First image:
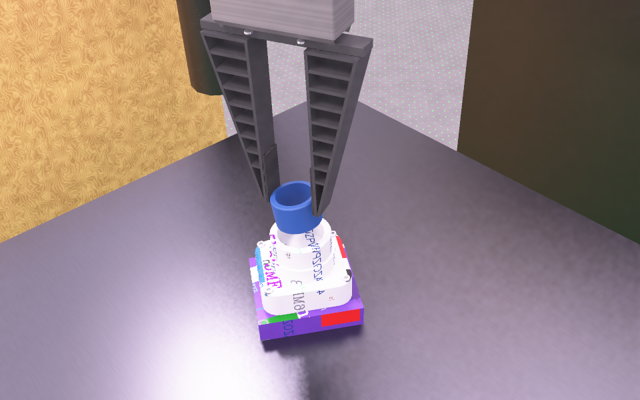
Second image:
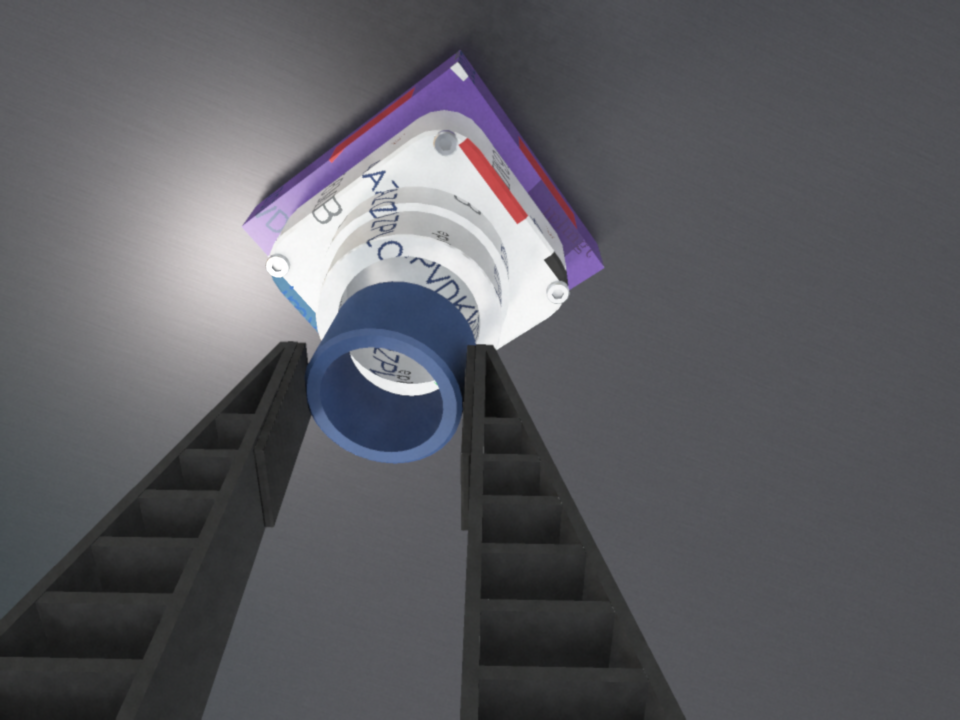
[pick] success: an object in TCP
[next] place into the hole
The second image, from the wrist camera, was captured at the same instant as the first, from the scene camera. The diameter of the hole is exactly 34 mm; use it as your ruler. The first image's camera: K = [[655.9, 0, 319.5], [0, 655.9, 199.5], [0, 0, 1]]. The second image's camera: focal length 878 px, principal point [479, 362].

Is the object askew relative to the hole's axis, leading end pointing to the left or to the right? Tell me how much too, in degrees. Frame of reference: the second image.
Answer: Right, 6°

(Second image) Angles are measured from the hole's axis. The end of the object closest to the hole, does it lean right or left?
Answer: It leans right.

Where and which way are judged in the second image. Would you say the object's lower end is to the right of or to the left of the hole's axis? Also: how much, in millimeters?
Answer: Left, 0.1 mm

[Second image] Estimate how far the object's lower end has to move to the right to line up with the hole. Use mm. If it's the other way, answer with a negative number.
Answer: +0.1

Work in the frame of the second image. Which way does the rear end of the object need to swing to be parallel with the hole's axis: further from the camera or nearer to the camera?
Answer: Nearer
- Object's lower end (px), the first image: [299, 218]
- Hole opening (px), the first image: [300, 232]
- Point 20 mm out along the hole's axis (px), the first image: [299, 210]
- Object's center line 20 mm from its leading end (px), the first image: [294, 196]
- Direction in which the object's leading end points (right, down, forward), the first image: [0.16, 0.79, 0.60]
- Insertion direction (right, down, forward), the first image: [0.04, 0.79, 0.62]
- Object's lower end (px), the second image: [403, 347]
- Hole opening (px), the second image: [409, 322]
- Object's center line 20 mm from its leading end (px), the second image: [383, 397]
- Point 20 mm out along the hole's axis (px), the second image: [401, 364]
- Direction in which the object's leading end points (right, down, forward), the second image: [0.14, -0.52, 0.84]
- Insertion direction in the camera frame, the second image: [0.02, -0.49, 0.87]
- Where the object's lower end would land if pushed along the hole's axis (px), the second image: [408, 322]
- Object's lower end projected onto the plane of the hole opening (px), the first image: [300, 232]
